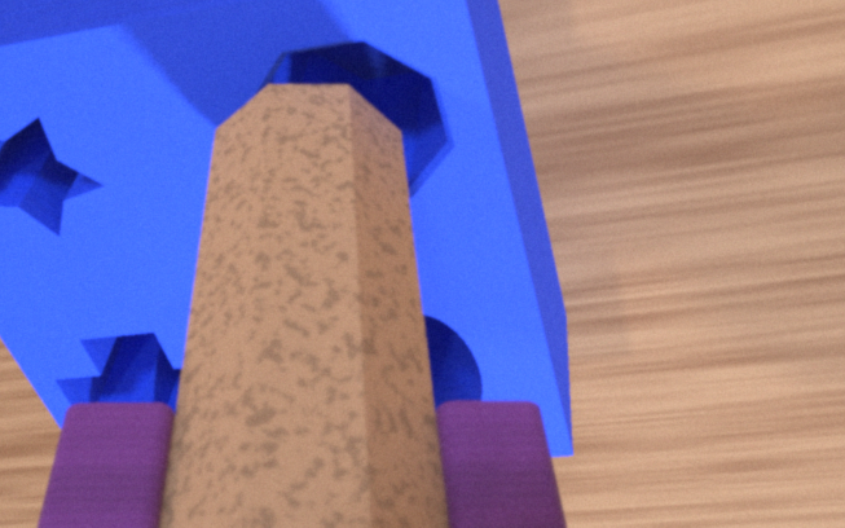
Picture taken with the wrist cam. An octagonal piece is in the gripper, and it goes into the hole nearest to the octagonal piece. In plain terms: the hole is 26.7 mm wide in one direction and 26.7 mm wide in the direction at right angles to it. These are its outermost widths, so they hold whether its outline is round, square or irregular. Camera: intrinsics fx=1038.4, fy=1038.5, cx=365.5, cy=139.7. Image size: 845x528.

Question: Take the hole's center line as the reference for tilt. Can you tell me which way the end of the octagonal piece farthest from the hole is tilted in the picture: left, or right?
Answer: Right
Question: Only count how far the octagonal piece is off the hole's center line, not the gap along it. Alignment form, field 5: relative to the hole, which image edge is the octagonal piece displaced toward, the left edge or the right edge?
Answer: Left edge
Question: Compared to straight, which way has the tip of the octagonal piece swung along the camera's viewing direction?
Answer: Away from the camera
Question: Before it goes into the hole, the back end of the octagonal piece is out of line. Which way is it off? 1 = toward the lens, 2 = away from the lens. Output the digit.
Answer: 1
